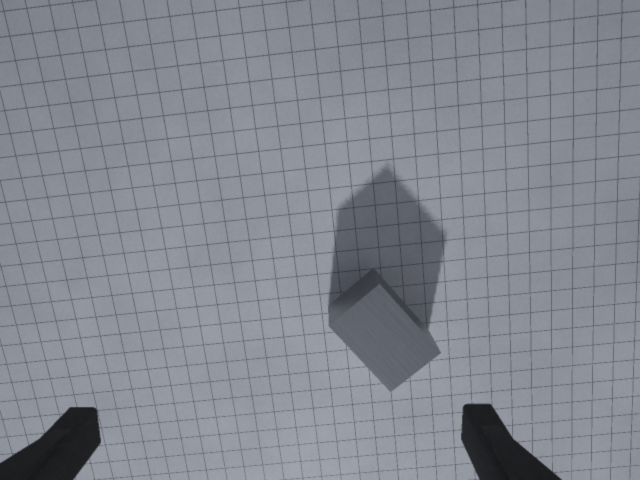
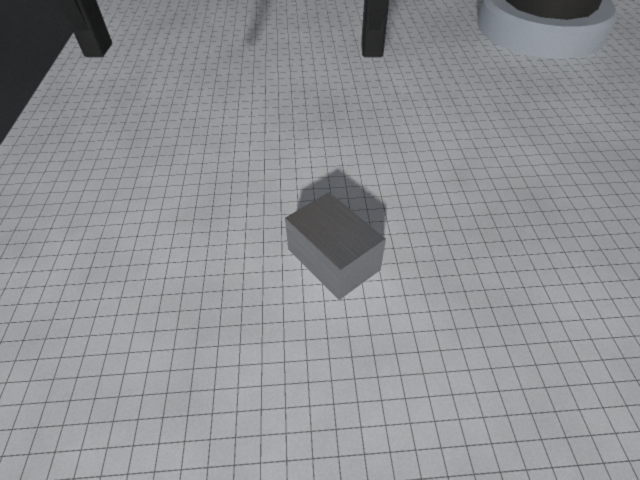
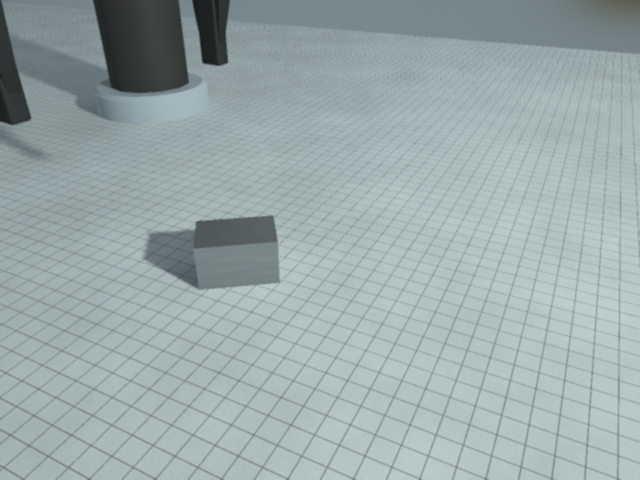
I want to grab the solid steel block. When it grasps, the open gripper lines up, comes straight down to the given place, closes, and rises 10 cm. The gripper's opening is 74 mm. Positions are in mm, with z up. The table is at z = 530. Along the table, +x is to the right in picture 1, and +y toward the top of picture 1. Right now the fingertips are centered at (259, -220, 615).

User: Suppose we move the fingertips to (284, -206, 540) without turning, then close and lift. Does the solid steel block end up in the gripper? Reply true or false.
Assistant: false

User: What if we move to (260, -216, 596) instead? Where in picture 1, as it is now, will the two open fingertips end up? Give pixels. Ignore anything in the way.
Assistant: (143, 364) and (445, 361)
